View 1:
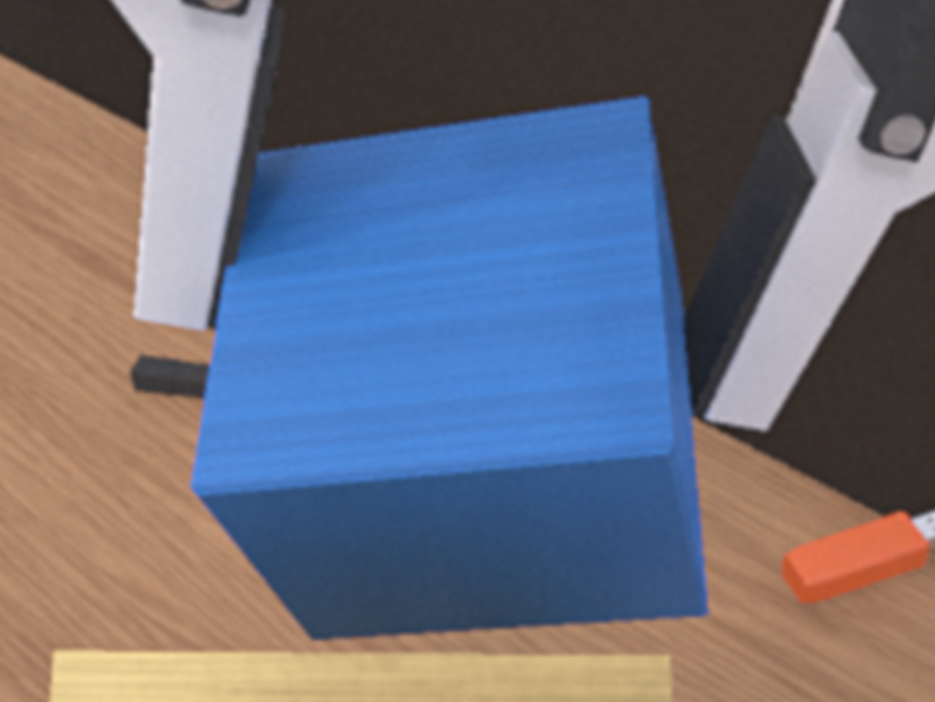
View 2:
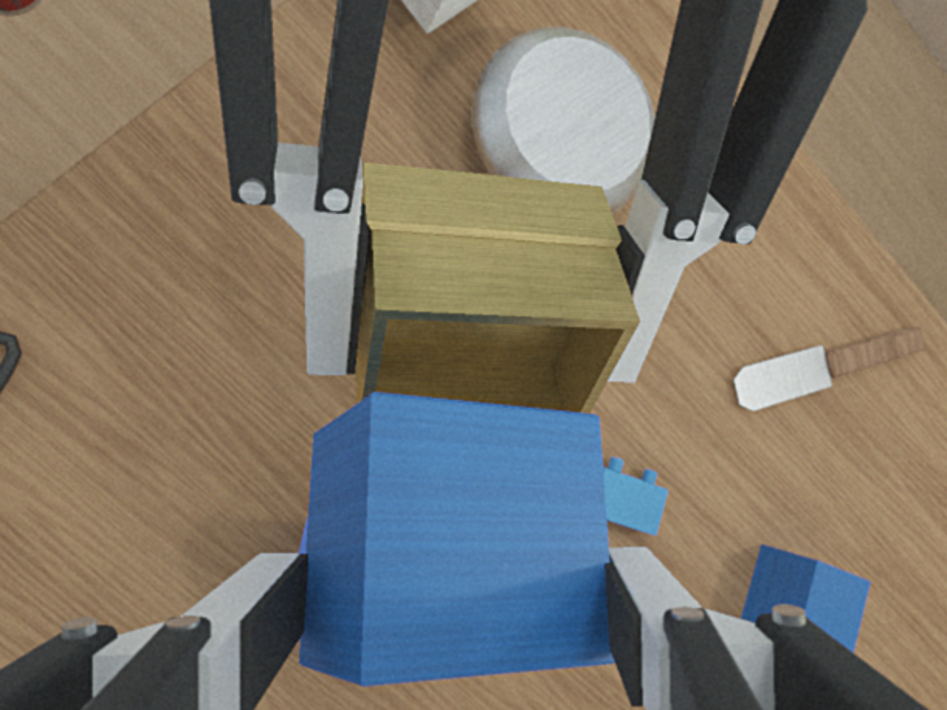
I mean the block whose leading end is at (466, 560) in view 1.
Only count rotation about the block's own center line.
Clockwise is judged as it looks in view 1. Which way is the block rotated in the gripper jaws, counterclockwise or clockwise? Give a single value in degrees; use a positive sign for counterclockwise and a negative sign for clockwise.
28

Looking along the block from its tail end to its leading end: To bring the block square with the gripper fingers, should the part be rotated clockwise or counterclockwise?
counterclockwise

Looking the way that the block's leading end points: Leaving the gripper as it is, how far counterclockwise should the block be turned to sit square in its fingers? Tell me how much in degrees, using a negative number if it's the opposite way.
28

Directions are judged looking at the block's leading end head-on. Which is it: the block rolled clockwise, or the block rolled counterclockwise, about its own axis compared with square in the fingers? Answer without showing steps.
counterclockwise
